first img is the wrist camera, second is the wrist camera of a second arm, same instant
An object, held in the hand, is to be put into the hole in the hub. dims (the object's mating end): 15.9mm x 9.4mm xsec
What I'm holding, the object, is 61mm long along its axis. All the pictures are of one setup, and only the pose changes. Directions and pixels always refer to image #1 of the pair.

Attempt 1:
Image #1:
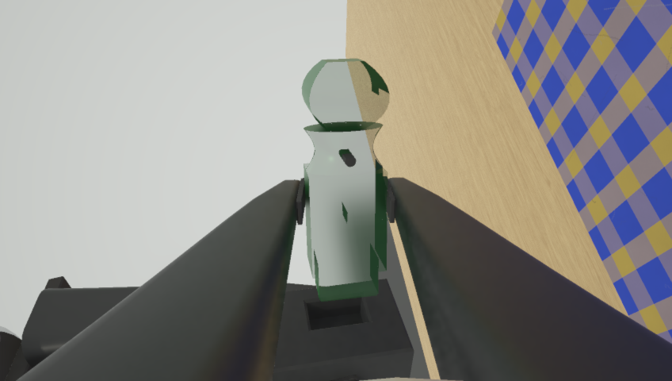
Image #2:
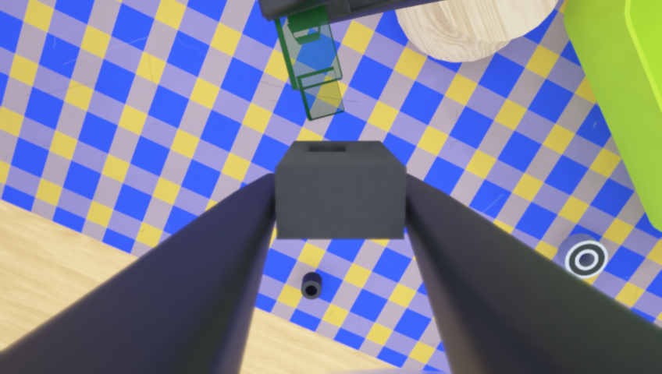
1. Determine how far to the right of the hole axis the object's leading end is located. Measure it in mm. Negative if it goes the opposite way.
+2.3
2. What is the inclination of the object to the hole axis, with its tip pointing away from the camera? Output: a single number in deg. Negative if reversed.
-15
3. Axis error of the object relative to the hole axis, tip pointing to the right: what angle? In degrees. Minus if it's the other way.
+2
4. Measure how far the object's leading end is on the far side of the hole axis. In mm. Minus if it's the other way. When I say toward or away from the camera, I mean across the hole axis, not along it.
+0.4
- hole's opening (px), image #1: (337, 310)
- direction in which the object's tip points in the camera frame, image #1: [0.02, 0.94, 0.35]

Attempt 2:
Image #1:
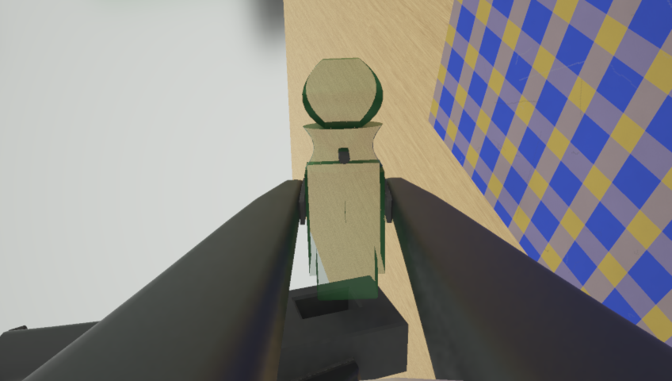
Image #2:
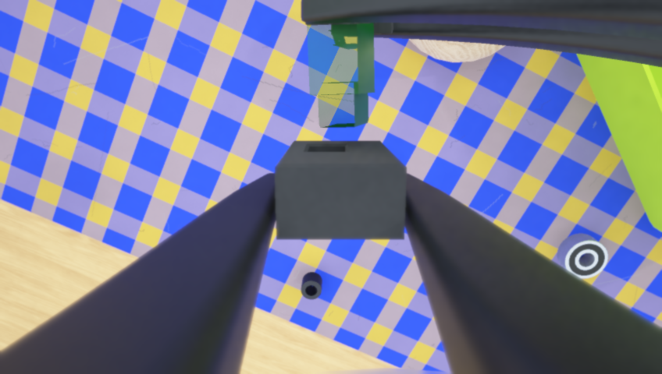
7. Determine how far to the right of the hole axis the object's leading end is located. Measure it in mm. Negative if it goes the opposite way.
+5.8
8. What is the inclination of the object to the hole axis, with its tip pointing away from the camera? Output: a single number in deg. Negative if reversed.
-2
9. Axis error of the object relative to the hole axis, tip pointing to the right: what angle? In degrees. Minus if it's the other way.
+1
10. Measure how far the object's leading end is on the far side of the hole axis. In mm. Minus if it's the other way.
-3.3
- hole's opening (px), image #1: (326, 302)
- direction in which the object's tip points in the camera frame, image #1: [0.03, 0.95, 0.31]

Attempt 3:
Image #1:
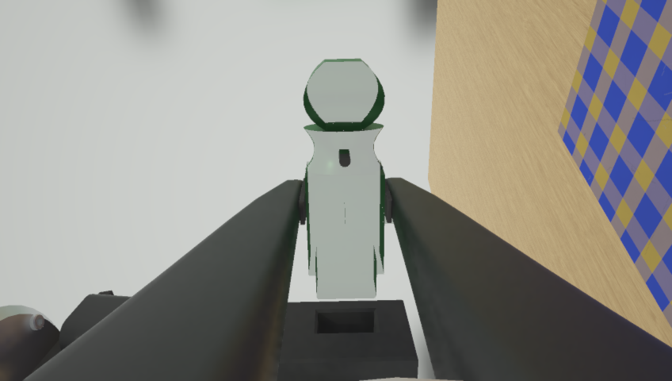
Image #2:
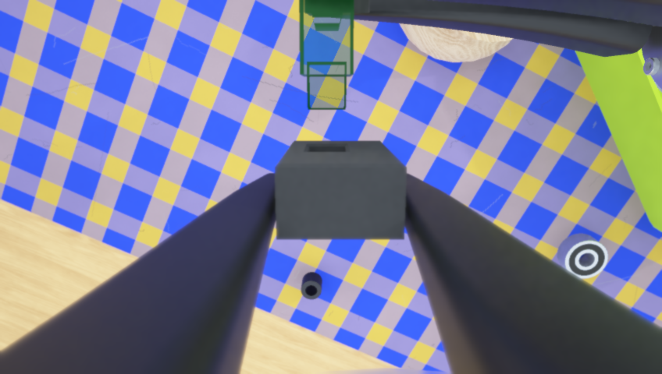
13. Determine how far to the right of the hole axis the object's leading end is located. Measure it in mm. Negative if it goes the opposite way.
0.0
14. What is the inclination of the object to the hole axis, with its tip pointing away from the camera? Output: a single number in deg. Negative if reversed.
0
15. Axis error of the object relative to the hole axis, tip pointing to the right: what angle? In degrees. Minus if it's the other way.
0
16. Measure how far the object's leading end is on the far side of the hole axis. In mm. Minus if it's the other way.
0.0
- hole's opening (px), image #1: (346, 320)
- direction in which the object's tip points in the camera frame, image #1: [0.02, 0.94, 0.35]
